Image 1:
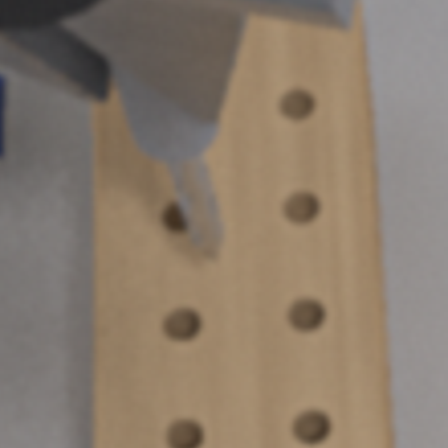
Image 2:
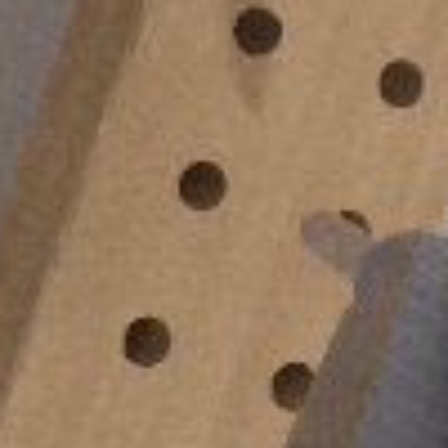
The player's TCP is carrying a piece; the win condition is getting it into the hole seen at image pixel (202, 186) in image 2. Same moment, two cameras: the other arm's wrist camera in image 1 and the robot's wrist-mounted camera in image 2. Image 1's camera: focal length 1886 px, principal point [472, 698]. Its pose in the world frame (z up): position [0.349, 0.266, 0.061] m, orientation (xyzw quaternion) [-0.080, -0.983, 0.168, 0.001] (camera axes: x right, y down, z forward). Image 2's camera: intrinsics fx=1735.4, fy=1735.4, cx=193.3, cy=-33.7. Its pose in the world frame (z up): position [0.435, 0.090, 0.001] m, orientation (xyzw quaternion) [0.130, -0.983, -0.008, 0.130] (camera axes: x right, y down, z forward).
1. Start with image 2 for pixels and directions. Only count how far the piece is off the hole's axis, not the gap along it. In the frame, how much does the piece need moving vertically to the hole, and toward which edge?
2 mm, toward the top edge

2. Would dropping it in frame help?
No

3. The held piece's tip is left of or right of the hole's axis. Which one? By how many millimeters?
right, 7 mm

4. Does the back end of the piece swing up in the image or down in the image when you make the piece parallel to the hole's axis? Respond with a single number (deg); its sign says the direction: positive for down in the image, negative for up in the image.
-0.6
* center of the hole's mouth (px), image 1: [182, 324]
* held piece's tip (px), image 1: [215, 261]
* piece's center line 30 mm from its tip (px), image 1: [179, 137]
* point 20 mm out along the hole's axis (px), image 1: [158, 251]
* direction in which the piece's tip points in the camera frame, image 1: [0.03, 0.32, 0.95]
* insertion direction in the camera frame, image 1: [0.02, 0.33, 0.94]
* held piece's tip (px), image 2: [302, 219]
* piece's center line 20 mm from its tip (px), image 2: [364, 260]
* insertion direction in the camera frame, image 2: [-0.25, -0.05, 0.97]
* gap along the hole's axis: 15 mm
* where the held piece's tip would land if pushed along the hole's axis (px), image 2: [263, 196]
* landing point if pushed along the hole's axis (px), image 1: [230, 314]
